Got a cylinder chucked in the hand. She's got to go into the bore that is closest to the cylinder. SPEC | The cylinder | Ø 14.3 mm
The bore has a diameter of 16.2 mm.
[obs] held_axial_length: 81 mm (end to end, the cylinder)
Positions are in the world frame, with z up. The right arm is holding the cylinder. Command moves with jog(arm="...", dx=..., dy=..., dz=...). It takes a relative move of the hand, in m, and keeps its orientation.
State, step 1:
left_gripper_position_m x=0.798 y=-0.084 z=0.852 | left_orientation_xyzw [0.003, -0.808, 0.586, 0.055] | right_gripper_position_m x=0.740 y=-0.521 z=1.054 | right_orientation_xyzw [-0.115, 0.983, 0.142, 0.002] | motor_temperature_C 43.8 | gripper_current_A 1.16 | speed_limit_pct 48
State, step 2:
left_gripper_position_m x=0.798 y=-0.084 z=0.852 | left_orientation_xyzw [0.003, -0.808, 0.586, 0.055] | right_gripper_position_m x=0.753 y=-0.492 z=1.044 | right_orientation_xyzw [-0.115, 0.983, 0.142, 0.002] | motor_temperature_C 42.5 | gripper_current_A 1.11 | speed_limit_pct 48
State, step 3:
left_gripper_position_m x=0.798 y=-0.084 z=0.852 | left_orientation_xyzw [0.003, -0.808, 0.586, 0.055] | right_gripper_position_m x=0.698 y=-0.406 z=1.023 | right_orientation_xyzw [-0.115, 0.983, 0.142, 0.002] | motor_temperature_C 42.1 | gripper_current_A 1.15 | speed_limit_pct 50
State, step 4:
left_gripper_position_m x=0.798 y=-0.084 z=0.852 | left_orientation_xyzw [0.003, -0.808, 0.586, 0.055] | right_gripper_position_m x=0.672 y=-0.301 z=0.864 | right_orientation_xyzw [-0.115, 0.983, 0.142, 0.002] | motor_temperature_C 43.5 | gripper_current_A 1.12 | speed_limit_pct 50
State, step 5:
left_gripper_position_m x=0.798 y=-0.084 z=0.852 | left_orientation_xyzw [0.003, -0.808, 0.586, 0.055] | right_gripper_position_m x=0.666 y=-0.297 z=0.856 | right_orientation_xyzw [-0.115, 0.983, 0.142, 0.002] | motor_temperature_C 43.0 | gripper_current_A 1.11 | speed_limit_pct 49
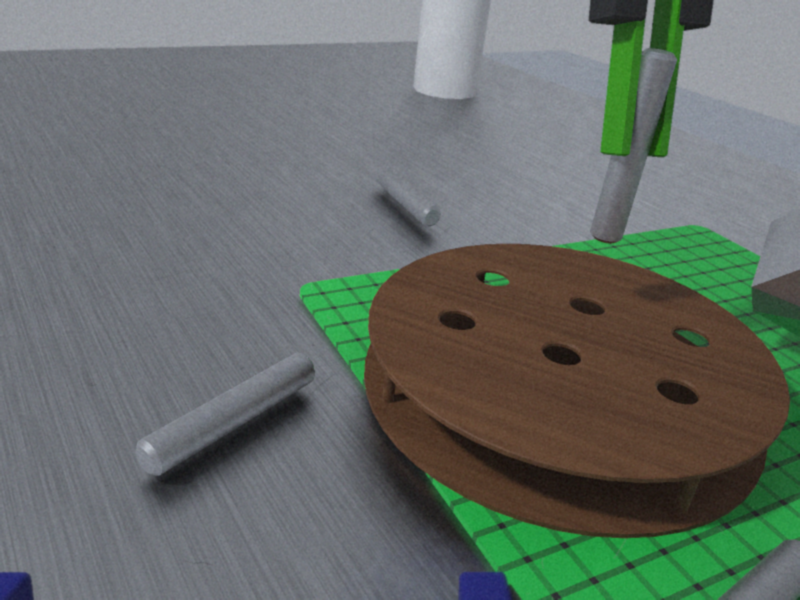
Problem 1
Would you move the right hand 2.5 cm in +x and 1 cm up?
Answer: jog(arm="right", dx=0.025, dy=0.000, dz=0.010)
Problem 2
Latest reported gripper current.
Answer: 1.11 A
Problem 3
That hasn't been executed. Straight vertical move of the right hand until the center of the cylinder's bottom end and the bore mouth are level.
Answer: jog(arm="right", dx=0.000, dy=0.000, dz=-0.034)
